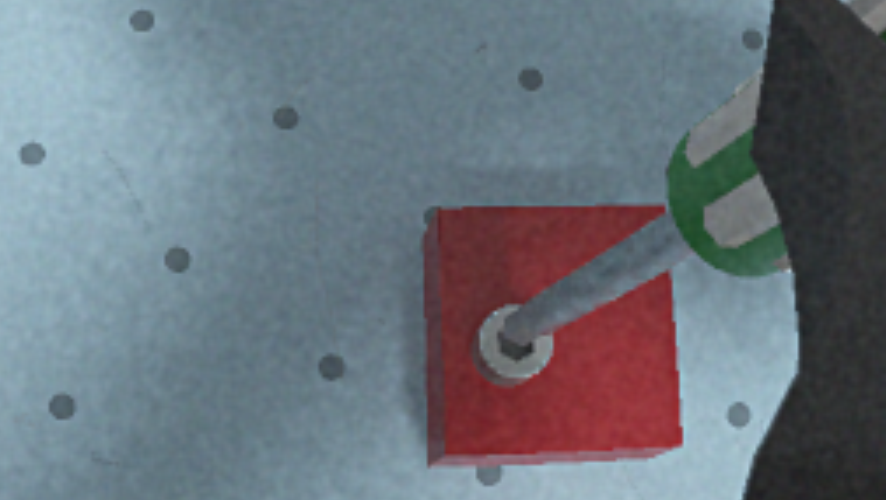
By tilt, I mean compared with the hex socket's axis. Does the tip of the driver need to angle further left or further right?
Further right

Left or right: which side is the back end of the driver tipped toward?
Right

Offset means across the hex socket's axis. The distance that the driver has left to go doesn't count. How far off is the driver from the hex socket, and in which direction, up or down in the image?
1.8 mm up

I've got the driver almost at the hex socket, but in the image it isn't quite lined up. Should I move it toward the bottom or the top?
bottom
